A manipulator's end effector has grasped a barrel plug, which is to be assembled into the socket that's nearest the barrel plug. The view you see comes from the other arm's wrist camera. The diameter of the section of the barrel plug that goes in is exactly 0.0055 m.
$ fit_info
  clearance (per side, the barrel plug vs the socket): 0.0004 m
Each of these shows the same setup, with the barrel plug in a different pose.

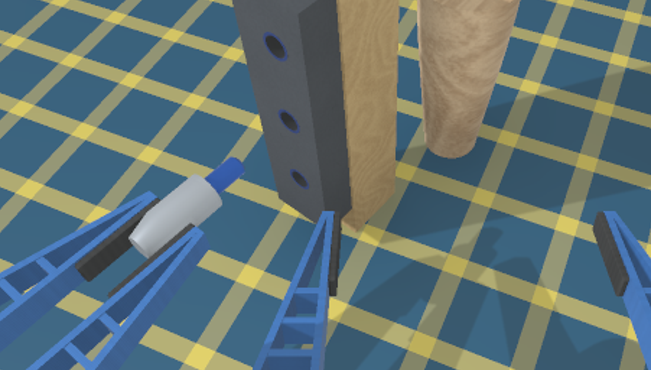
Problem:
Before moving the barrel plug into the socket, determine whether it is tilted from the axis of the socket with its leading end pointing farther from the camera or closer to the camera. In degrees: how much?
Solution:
0°
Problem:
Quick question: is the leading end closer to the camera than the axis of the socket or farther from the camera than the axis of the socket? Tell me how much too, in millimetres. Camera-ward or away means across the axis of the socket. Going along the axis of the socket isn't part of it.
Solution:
0.0 mm

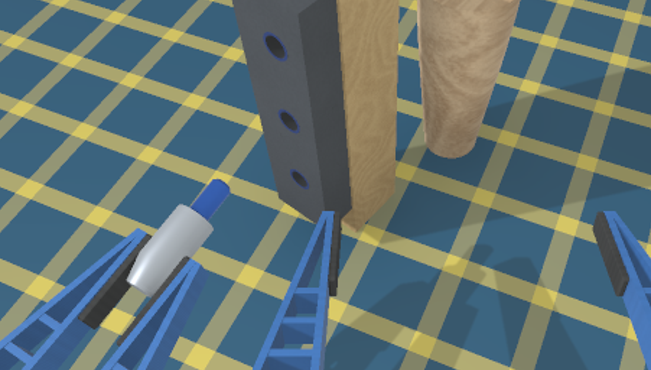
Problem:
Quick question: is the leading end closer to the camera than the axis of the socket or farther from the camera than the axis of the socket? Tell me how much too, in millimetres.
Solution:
Closer, 0.5 mm
